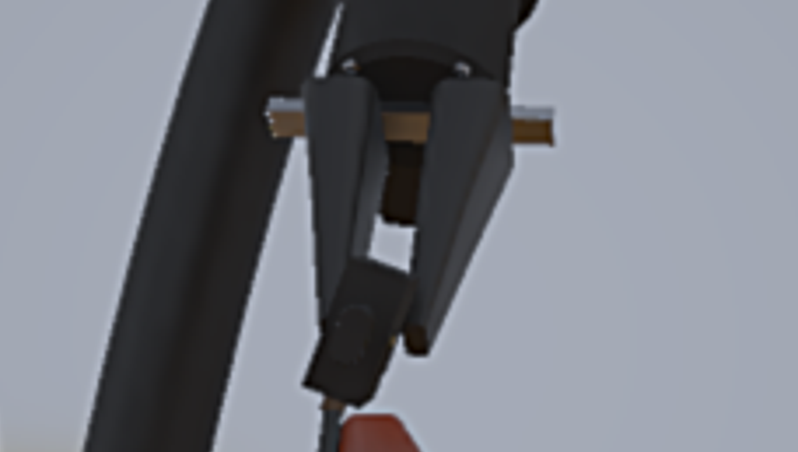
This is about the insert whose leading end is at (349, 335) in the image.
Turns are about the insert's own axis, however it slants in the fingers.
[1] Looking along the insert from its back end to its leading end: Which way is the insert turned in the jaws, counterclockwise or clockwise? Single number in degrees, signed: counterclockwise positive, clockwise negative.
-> 19

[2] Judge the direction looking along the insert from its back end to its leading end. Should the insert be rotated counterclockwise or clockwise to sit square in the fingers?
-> Clockwise

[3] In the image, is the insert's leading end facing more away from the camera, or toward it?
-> Toward

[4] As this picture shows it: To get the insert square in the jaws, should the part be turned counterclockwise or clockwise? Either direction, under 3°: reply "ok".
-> Counterclockwise
